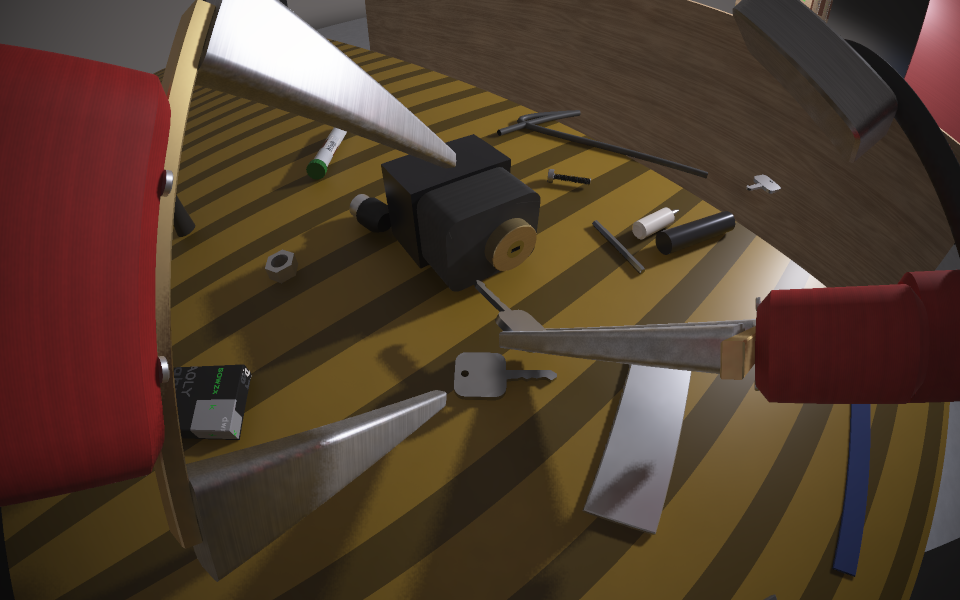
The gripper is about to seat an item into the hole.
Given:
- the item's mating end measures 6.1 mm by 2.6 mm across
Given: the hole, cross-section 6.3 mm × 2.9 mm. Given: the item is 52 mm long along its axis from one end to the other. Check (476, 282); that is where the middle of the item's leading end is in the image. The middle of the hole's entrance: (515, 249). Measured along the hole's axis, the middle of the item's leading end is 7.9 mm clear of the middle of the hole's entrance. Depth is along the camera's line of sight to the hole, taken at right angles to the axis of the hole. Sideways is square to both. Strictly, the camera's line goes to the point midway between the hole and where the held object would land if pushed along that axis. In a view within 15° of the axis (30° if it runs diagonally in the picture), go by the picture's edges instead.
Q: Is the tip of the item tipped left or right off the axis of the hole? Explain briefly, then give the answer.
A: Tip at (476, 282)
30 mm back along its center line: (513, 318)
If it were straight, that would be at (510, 319)
The difference has a component of 2.6 px right
At about 2.03 px/mm, that's 2.6 / 2.03 = 1.3 mm
Its rear end leans asin(1.3 / 30) = 2° that way, so its tip points left
Answer: left

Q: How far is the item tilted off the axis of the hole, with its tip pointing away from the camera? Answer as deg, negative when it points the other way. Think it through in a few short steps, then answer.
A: If it were straight, the item would be seen about 55° from end-on
It's seen about 59° from end-on
Its rear end leans 59 - 55 = 4° away from the camera, so its tip points toward the camera
Answer: -4

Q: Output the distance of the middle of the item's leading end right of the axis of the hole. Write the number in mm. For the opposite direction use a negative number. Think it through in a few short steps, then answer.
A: Tip at (476, 282), hole at (515, 249)
Gap along the axis ≈ 7.9 mm
Pushed straight in, it lands at (468, 273)
Its miss has a component of 50.7 px left
Scale that way ≈ 1.81 px/mm
Offset = 50.7 / 1.81 = 28.0 mm
Answer: -28.0

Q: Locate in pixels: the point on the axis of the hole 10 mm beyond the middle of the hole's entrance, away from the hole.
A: (526, 259)

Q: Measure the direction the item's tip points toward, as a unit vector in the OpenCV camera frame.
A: [-0.62, -0.62, 0.48]
